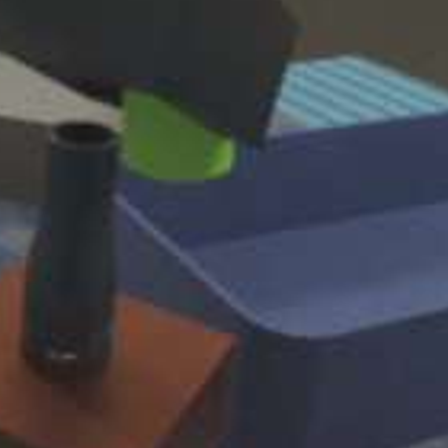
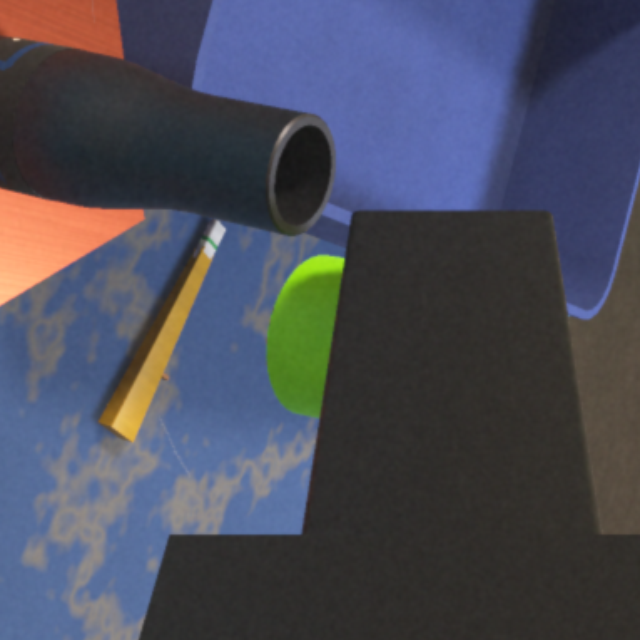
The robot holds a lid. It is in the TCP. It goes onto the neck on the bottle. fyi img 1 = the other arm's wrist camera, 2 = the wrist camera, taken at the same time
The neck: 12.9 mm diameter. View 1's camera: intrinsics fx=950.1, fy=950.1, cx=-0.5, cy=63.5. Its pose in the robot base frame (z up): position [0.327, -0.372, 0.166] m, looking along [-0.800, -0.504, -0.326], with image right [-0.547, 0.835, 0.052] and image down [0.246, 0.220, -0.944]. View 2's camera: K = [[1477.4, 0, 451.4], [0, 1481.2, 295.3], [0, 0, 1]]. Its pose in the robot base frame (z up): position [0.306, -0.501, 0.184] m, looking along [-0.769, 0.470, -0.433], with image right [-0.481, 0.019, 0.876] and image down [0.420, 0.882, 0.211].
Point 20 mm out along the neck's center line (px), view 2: (474, 211)
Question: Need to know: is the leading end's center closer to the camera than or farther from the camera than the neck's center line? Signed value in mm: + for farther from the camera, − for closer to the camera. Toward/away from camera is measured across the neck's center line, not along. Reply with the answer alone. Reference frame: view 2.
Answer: +7.8
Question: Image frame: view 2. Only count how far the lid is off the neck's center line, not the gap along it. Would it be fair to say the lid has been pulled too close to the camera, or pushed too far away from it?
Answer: pushed
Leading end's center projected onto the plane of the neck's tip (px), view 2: (305, 332)
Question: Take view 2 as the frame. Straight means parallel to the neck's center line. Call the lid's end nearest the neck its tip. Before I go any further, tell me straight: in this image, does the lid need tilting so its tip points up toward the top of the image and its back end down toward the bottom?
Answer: Yes
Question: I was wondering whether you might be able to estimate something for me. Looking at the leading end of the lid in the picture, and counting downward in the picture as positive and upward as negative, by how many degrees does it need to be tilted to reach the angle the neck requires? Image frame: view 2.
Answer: -4°
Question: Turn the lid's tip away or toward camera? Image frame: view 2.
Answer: toward
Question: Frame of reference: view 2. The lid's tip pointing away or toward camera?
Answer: away
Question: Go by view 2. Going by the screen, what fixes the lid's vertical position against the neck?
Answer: Bring it higher
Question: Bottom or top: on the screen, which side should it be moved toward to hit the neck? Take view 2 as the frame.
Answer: top
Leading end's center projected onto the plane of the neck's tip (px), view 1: (175, 164)
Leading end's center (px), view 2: (312, 334)
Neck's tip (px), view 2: (303, 175)
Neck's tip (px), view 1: (83, 133)
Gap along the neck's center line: 0.8 mm
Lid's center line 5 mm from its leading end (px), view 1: (177, 131)
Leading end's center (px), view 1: (176, 160)
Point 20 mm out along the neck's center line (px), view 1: (93, 22)
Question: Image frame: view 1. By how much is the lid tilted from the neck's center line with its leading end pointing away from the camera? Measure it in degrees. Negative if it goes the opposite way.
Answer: -2
